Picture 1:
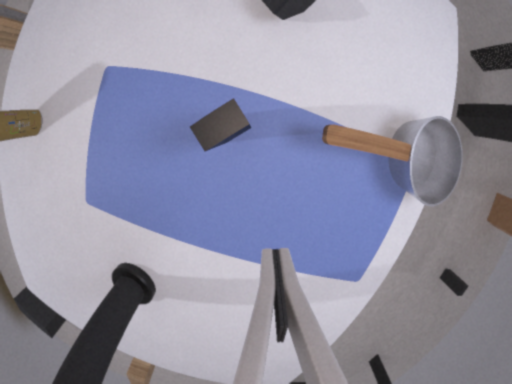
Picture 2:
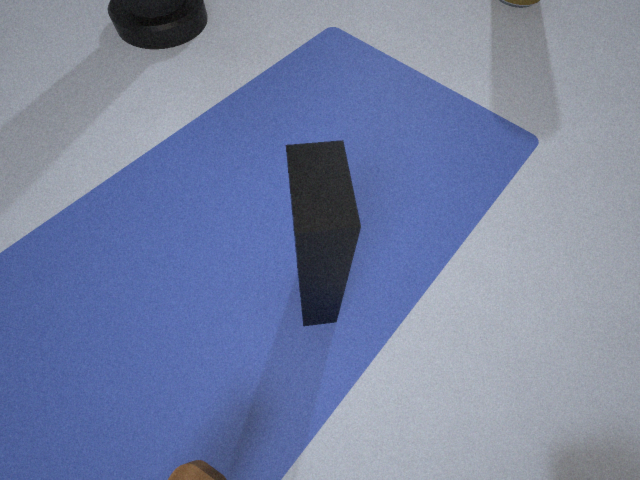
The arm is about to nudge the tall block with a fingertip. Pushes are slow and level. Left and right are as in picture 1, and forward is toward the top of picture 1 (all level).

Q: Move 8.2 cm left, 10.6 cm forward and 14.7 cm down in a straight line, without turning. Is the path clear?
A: No.
